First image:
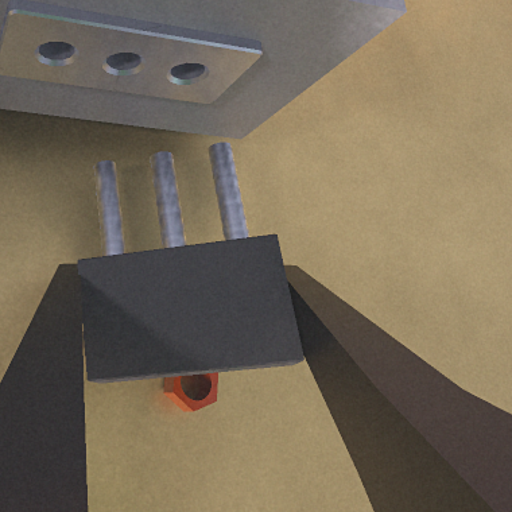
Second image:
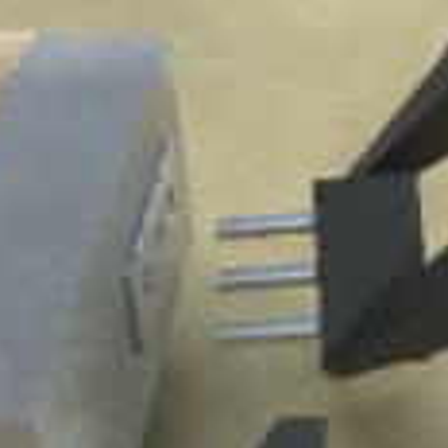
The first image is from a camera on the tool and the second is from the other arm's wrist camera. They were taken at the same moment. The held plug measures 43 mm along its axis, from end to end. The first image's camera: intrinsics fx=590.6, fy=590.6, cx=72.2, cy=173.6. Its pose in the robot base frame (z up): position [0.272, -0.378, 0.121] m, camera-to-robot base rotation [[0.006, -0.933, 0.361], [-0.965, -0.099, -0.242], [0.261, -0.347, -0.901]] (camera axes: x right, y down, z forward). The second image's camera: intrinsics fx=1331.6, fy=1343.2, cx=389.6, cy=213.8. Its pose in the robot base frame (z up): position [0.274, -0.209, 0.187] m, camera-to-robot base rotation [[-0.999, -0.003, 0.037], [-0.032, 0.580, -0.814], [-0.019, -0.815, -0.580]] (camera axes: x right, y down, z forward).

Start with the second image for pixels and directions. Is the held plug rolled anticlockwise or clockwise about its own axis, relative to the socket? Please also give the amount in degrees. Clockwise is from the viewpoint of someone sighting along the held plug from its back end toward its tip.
Anticlockwise, 27°

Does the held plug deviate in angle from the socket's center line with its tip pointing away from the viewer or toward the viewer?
Toward

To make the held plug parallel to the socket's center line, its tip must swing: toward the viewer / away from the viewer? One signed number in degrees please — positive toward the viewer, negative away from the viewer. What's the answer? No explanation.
-2

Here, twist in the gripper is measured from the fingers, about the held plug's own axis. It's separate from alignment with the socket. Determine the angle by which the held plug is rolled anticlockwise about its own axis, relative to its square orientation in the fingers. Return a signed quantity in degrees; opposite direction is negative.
12

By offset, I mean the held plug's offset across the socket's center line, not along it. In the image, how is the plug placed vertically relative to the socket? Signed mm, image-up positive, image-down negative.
-7.7 mm

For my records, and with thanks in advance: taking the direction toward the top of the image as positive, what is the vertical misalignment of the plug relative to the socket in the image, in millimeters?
-7.7 mm

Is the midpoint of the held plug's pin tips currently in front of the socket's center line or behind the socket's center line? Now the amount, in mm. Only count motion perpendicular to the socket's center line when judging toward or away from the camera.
Behind, 26.1 mm

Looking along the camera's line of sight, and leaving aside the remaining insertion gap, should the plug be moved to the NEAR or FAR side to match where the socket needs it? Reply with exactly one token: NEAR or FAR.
NEAR

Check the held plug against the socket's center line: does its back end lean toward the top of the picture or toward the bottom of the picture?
Up

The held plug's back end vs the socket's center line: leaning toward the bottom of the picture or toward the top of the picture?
Up
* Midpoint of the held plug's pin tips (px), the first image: [161, 156]
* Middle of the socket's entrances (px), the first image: [124, 64]
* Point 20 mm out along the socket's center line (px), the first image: [127, 172]
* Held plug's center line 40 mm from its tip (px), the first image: [190, 354]
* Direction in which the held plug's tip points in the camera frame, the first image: [-0.08, -0.92, 0.37]
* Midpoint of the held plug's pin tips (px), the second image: [217, 280]
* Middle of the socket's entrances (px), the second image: [160, 241]
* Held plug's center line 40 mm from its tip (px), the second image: [409, 266]
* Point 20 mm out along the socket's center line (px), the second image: [266, 241]
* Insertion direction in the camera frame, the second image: [-1.00, 0.00, 0.04]
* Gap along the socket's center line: 6.4 mm
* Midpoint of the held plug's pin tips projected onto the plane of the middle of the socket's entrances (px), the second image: [186, 280]
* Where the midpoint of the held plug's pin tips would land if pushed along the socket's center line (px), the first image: [159, 128]
